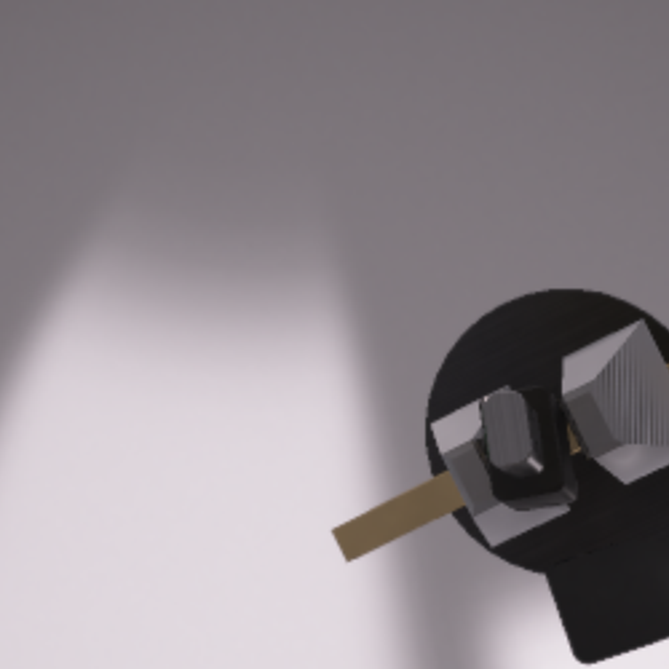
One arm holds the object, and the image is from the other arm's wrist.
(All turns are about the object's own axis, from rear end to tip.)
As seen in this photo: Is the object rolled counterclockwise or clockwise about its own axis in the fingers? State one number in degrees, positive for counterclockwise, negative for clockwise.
-16
